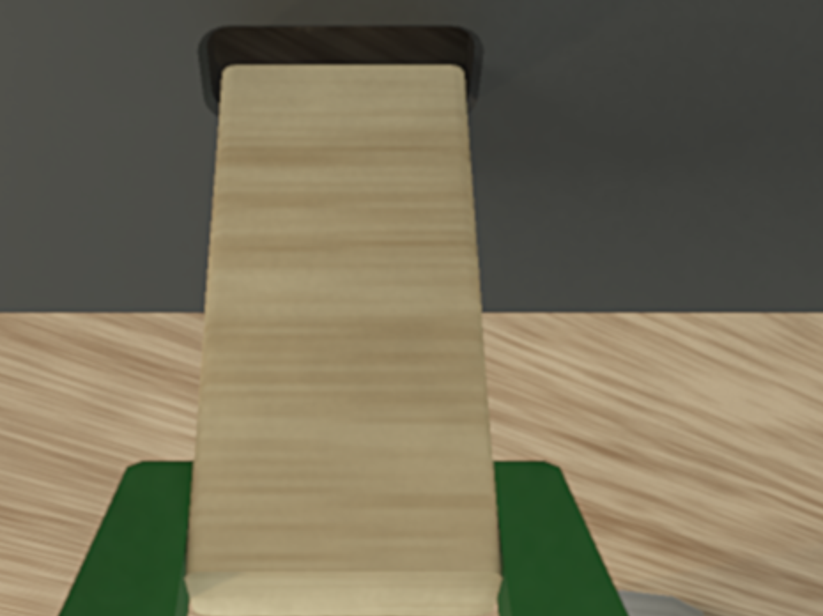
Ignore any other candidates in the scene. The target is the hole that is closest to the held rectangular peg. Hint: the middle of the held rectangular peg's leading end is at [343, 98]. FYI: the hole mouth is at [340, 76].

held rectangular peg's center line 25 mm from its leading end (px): [343, 258]
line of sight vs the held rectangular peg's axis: 43.3°
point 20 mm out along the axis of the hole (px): [340, 200]
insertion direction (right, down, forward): [0.00, -0.85, 0.53]
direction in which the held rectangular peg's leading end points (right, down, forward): [0.00, -0.85, 0.52]
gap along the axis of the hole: 2.1 mm
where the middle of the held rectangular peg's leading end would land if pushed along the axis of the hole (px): [343, 86]
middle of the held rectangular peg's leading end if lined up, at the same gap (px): [340, 88]
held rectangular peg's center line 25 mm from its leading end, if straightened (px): [343, 258]

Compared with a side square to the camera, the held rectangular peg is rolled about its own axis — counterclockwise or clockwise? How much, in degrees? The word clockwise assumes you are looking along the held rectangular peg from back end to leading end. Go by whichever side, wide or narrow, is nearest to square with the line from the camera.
0.0°

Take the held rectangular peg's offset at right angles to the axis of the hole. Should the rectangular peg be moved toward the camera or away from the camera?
toward the camera

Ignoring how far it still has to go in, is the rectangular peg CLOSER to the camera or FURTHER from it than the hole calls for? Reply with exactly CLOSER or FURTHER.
FURTHER

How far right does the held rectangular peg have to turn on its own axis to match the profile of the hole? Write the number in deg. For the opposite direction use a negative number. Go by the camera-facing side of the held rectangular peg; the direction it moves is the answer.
0.0
